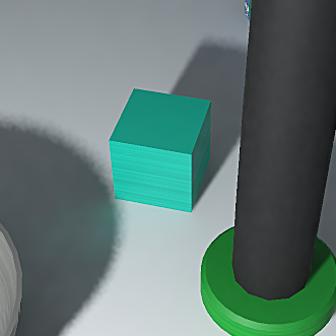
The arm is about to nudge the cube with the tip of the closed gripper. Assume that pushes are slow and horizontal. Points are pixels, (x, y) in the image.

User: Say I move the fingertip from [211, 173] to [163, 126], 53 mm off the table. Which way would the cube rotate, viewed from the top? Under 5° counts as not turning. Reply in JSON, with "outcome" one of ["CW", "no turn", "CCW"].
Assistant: {"outcome": "CW"}
